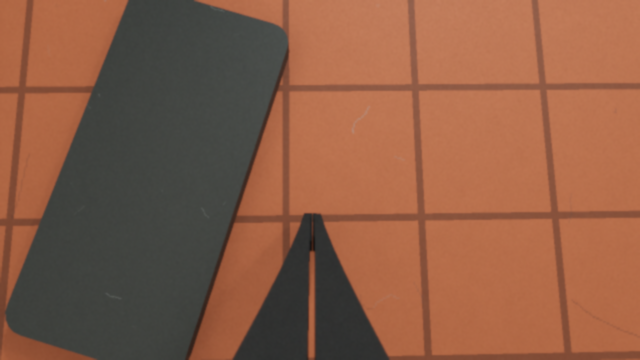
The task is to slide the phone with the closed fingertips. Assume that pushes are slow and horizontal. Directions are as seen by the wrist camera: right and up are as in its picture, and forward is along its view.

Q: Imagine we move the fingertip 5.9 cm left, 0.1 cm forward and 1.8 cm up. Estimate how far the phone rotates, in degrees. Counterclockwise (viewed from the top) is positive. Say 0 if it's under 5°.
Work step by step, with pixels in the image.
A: The push goes from [312, 218] to [156, 169].
In the image, it goes mostly left.
The center of mass is at [158, 171].
The push's line passes through the center of mass.
Pushing left, through the center of mass, slides it with almost no turn.
Answer: 0
